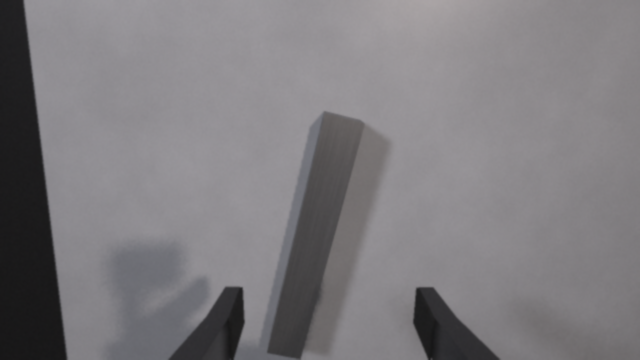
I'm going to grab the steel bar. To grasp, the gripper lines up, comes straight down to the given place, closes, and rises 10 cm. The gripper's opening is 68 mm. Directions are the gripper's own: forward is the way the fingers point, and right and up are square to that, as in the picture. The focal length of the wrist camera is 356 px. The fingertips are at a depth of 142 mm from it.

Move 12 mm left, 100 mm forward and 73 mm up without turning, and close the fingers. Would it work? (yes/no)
no
